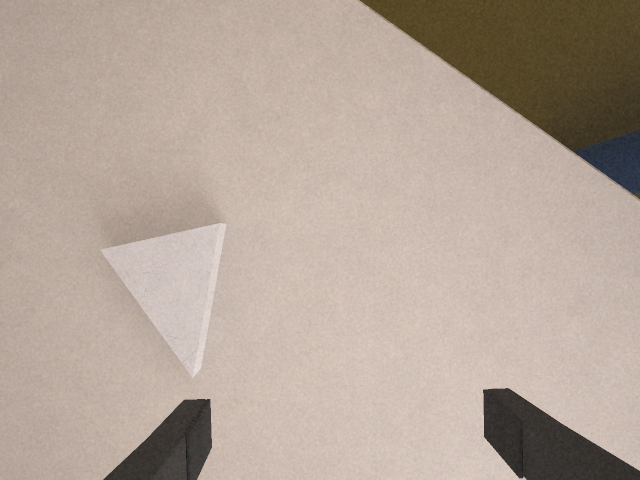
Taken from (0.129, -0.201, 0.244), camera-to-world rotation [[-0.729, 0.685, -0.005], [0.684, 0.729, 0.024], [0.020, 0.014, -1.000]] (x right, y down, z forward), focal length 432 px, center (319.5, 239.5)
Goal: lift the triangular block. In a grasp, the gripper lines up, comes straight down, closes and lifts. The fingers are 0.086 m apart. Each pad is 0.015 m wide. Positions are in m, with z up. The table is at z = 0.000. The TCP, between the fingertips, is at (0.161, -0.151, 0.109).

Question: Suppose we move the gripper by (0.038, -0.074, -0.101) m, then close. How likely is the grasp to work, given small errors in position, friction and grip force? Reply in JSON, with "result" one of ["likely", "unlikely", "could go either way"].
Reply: {"result": "likely"}

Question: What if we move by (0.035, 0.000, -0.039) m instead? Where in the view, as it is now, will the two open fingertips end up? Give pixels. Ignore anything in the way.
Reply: (170, 439) and (383, 432)

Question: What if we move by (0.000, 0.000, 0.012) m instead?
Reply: (201, 441) and (499, 430)

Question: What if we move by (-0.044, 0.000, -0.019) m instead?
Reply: (313, 315) and (550, 308)

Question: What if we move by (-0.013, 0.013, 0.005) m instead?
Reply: (268, 430) and (548, 420)

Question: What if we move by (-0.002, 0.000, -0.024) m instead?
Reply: (230, 390) and (461, 382)

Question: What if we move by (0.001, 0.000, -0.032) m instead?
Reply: (228, 388) and (449, 381)

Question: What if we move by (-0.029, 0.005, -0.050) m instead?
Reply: (295, 335) and (493, 328)

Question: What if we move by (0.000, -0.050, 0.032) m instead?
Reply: (33, 330) and (395, 318)
